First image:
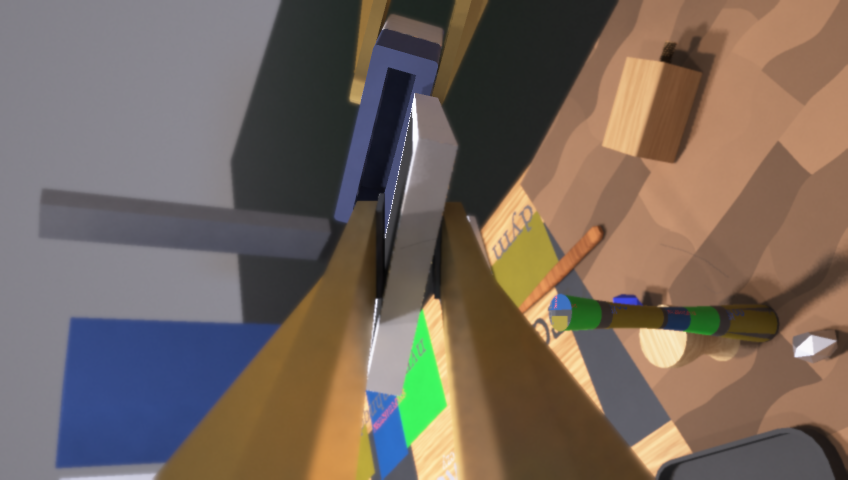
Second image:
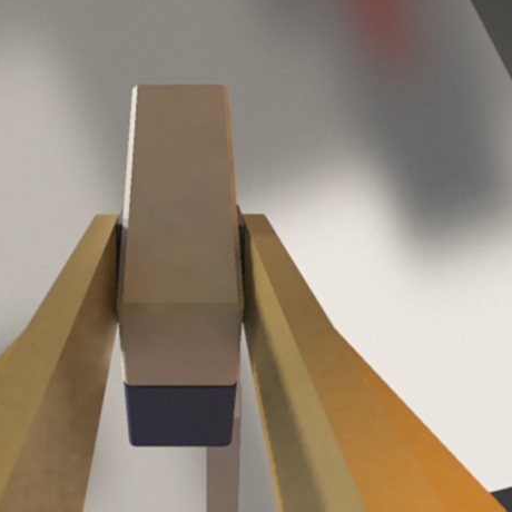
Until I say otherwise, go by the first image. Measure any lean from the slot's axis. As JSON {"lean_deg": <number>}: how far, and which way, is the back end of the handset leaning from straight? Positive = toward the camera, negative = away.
{"lean_deg": 15}
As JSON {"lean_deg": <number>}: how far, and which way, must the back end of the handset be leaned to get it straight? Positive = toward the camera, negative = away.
{"lean_deg": -15}
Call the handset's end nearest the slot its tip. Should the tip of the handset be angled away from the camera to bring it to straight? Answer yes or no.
no
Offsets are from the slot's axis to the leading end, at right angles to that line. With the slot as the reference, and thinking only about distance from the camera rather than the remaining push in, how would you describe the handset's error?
Further from the camera than the target
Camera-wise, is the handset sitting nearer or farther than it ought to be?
farther
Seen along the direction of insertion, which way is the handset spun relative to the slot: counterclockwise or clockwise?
It's spun counterclockwise.
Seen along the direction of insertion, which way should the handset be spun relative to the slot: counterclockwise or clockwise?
It should be spun clockwise.
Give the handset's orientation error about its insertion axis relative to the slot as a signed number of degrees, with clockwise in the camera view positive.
-3°
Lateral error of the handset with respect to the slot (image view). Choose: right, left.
Right
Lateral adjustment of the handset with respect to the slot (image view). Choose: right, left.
Left
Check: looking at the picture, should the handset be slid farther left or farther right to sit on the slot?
Farther left
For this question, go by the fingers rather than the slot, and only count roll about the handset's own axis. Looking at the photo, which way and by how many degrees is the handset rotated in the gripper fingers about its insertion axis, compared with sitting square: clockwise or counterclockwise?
clockwise, 11°
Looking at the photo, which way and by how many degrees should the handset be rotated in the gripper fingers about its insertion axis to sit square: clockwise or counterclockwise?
counterclockwise, 11°
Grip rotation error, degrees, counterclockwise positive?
-11°
